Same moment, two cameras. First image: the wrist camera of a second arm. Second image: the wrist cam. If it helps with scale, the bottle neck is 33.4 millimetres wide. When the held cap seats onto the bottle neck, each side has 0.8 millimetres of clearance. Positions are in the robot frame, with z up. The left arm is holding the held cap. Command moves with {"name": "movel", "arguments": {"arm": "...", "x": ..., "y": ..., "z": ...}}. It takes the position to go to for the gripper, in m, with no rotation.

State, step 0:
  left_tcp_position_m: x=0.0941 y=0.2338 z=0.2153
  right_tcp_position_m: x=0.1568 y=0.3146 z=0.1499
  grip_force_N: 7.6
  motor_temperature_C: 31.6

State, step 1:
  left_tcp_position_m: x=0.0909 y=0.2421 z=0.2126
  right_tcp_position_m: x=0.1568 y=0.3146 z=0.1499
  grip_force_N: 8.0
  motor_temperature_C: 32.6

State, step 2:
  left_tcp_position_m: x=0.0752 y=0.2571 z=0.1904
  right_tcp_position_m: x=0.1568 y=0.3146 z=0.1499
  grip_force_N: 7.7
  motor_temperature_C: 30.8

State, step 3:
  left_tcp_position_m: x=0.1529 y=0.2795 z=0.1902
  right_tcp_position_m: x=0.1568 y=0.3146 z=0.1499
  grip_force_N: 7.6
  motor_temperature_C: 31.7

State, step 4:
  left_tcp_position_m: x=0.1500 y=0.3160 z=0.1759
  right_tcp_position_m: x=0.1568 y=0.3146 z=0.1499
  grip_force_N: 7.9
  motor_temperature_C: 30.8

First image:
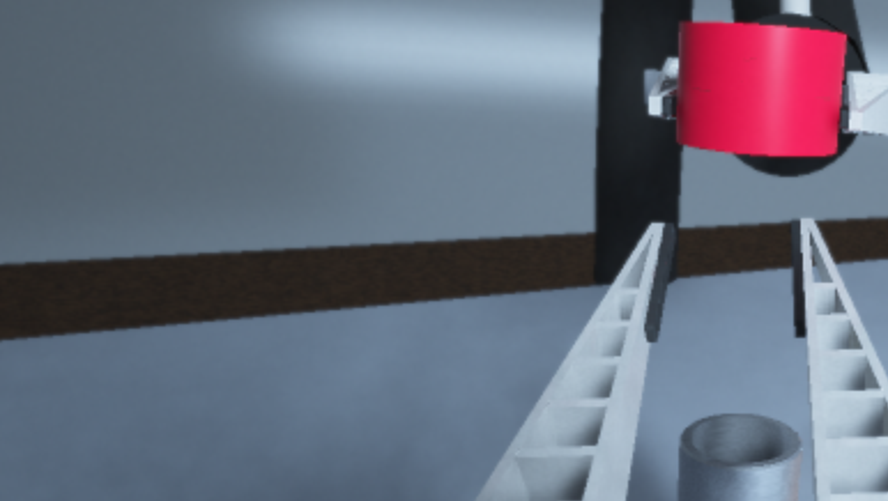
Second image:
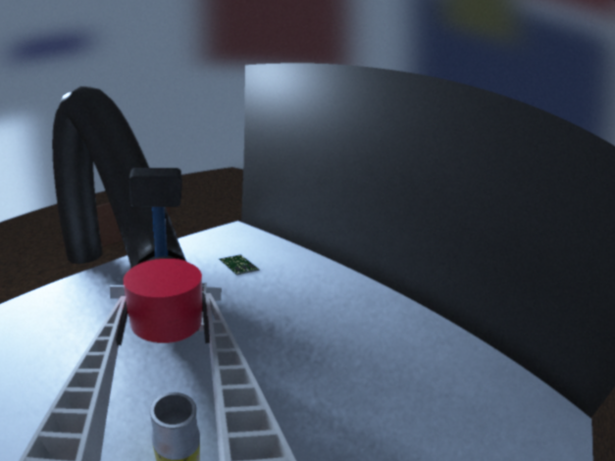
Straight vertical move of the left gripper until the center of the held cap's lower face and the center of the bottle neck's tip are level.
{"name": "movel", "arguments": {"arm": "left", "x": 0.1500, "y": 0.3160, "z": 0.0976}}
